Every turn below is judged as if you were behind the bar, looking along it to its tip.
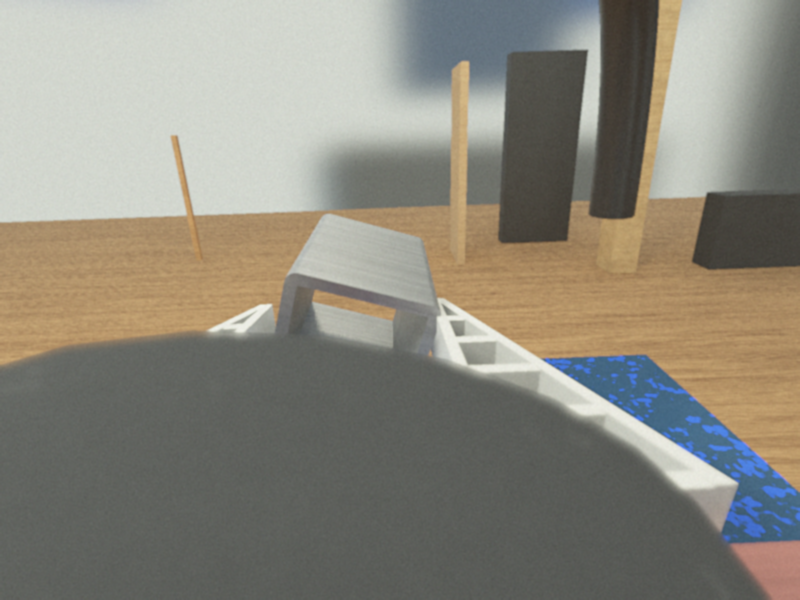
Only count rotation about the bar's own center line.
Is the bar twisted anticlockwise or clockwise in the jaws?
Clockwise
